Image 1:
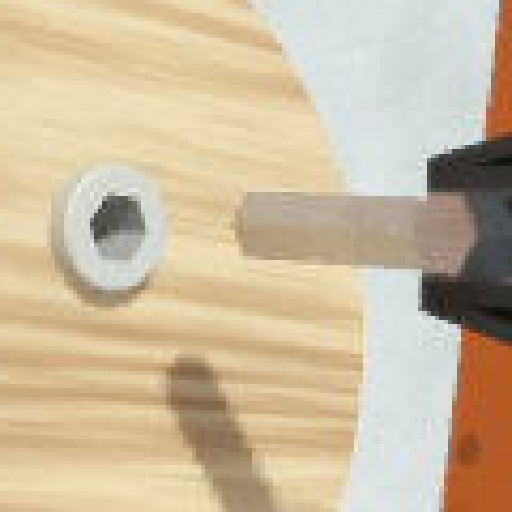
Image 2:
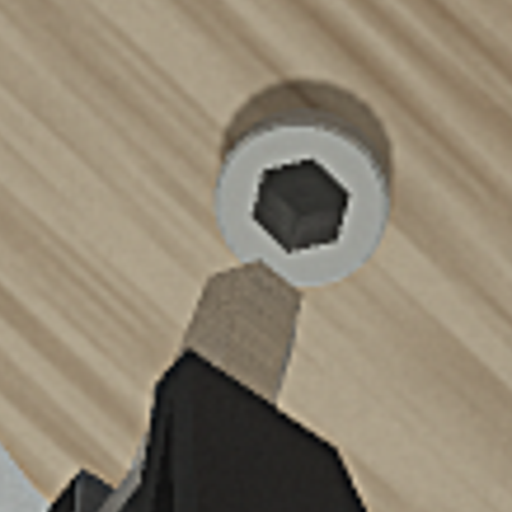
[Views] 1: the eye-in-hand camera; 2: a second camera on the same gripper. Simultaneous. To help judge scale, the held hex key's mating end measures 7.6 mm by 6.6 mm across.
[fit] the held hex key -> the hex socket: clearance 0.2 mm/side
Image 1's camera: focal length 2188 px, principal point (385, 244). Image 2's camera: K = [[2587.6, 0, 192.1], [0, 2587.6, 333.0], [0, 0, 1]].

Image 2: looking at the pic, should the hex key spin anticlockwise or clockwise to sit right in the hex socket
clockwise

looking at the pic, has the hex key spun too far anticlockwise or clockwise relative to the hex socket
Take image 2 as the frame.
anticlockwise

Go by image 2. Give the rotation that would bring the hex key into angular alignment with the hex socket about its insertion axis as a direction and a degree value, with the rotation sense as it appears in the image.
clockwise 5 deg

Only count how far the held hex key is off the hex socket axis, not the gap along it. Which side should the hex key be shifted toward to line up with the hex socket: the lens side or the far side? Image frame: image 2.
the lens side

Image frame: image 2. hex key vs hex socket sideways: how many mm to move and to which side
1 mm, right

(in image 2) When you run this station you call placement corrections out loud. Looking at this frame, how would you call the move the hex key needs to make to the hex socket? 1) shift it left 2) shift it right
2
